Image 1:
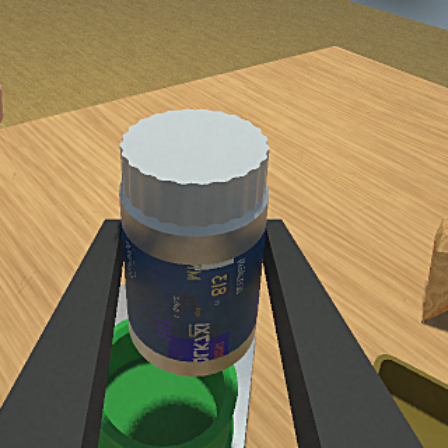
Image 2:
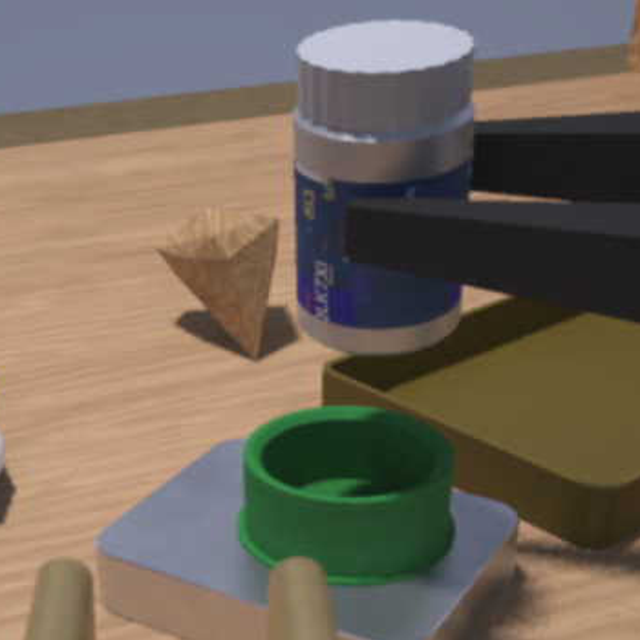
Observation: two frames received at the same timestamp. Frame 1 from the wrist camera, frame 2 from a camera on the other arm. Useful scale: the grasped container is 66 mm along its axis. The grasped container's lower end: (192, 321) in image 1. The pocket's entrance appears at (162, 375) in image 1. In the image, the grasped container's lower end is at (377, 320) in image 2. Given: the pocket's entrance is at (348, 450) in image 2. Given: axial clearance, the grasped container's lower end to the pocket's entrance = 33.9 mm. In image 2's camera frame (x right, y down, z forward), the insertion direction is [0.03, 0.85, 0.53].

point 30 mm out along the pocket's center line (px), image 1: (170, 316)
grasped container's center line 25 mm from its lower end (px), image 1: (192, 262)
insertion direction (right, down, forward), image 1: [-0.11, 0.89, 0.45]
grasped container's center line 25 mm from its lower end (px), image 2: (380, 225)
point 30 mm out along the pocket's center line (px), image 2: (352, 343)
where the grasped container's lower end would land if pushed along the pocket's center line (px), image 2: (371, 442)
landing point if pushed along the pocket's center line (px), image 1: (180, 388)

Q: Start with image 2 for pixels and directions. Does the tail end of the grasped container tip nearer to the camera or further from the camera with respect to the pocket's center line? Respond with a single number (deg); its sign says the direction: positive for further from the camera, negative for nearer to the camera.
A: -6.1

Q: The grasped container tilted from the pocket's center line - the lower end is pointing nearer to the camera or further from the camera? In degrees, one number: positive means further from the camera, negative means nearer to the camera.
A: 6.1

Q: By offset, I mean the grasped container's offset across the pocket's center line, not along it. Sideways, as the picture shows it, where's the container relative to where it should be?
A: Too far right

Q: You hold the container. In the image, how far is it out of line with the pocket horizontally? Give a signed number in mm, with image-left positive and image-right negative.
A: -5.9 mm

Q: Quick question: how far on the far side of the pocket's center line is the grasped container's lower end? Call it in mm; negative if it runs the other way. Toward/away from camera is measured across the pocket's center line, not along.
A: 5.4

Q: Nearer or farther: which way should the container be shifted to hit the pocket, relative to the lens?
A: Nearer

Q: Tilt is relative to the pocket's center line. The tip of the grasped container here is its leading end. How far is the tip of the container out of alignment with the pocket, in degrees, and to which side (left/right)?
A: 1.6 degrees, right

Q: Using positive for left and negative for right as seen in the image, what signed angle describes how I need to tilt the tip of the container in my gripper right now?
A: 1.6°
